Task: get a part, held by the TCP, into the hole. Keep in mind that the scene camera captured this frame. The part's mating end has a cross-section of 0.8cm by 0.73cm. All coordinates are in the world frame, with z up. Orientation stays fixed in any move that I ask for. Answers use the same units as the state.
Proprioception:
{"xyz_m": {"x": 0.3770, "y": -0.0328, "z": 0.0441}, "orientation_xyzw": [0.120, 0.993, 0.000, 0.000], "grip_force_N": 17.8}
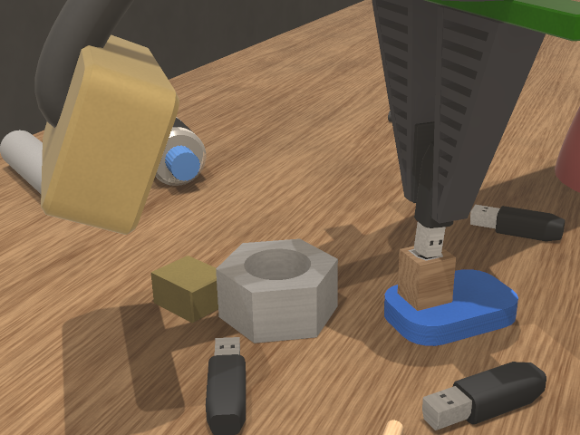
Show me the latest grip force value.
17.8 N

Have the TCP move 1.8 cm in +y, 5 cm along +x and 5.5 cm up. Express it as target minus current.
{"x": 0.0500, "y": 0.0180, "z": 0.0550}
